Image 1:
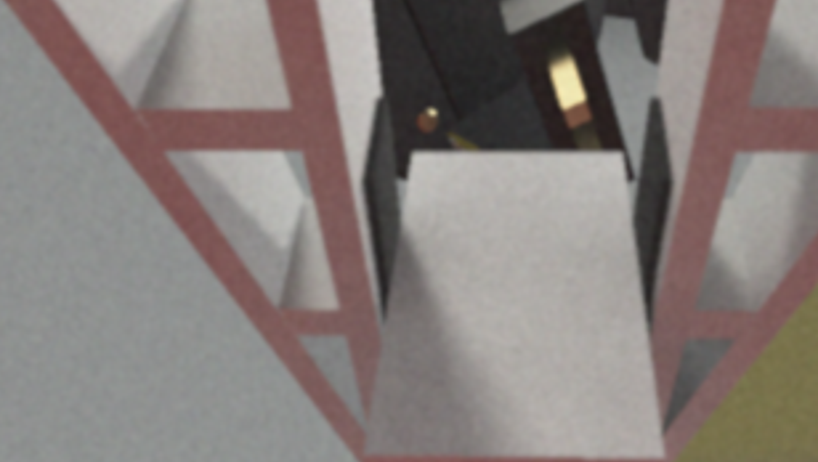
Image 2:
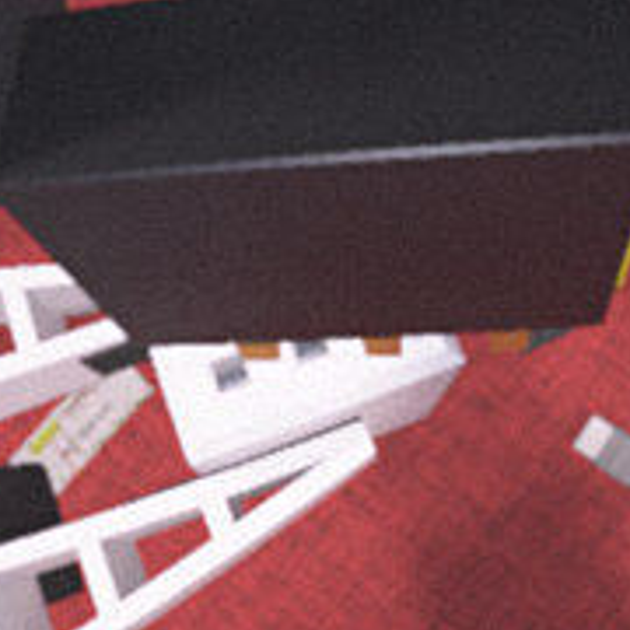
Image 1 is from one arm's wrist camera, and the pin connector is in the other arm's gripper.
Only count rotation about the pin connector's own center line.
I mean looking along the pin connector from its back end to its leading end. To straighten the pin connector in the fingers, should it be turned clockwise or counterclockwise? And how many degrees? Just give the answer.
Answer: 0°
